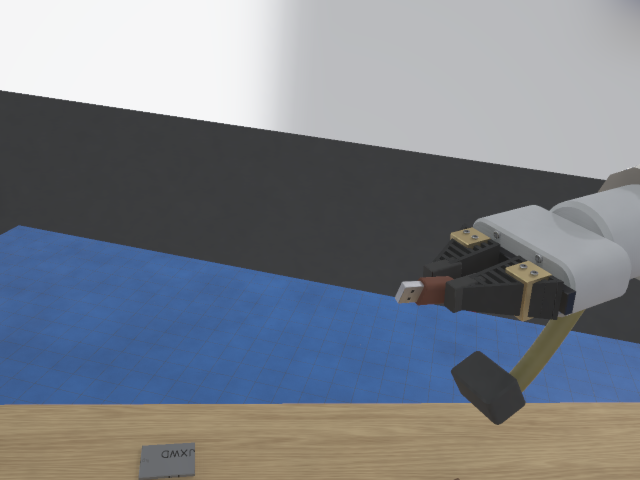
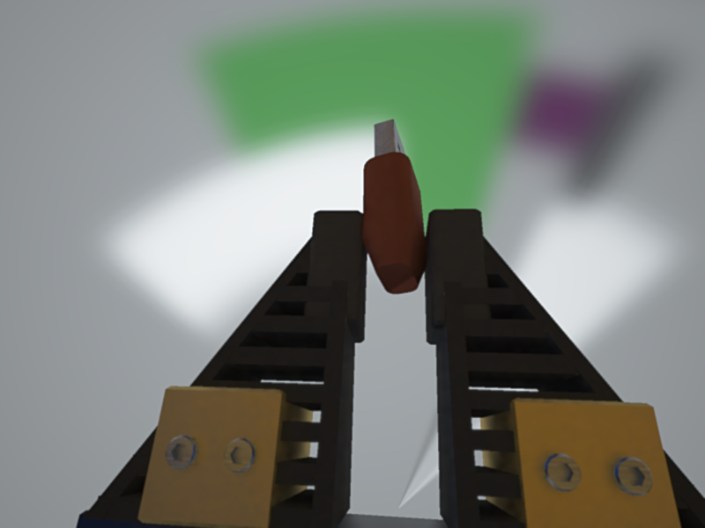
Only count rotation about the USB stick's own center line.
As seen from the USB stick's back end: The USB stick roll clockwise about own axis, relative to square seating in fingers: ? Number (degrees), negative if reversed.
-15
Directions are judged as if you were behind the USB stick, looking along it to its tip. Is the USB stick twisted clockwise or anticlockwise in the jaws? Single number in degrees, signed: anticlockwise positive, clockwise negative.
15
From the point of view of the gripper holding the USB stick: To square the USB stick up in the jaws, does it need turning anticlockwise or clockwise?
Clockwise
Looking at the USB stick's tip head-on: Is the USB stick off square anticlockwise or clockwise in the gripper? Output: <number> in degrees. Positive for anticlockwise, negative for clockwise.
-15
